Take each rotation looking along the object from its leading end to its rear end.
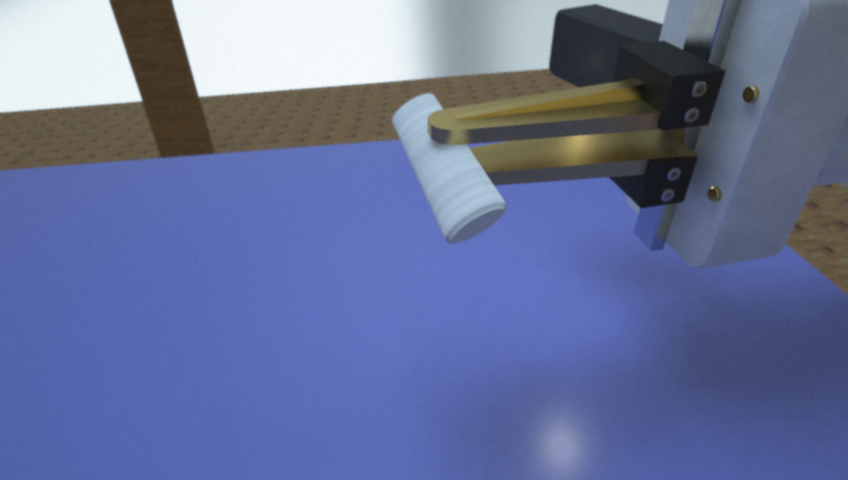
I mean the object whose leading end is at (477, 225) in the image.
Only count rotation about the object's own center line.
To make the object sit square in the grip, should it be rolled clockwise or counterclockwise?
clockwise
